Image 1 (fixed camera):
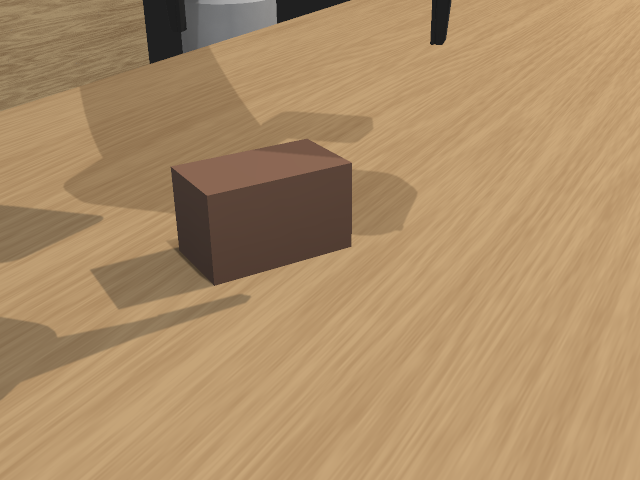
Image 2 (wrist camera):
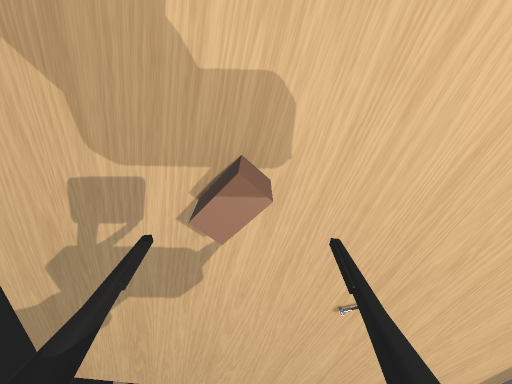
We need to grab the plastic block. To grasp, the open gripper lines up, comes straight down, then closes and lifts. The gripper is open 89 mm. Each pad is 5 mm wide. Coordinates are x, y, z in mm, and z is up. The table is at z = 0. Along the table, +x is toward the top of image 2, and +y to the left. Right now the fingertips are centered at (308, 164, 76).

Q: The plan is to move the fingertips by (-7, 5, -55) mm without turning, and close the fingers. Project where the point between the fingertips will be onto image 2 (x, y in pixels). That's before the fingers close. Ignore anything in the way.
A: (239, 193)

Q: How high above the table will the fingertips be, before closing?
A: 20 mm

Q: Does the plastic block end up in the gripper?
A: Yes

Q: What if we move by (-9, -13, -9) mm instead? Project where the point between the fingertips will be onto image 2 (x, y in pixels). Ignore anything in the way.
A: (266, 240)

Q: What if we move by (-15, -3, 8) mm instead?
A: (246, 271)

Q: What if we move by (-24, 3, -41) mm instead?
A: (242, 224)

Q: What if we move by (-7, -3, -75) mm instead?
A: (250, 182)

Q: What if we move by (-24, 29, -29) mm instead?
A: (202, 236)

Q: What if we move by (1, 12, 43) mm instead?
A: (197, 331)

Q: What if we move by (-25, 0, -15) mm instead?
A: (244, 252)
